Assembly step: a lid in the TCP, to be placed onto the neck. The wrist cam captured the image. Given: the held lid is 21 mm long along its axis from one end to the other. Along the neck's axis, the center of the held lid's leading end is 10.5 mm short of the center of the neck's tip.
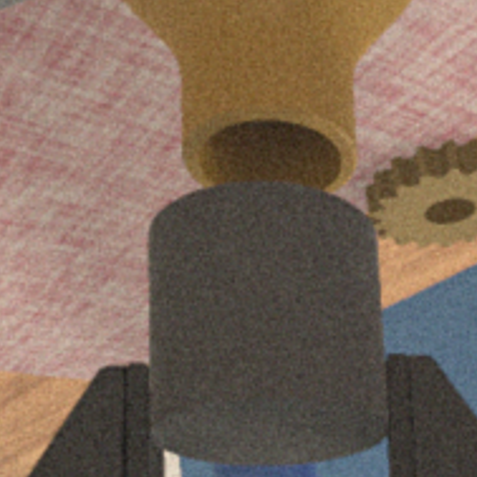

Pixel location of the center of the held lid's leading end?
x=265, y=240
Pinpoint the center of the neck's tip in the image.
x=271, y=163
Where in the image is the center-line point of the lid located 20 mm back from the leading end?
x=272, y=430
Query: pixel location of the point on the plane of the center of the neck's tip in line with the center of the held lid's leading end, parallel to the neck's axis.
x=261, y=147
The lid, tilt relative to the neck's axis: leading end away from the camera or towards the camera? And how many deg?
Towards, 1 degree
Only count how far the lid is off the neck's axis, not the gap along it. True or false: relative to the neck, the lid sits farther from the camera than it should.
False
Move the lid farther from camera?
Yes
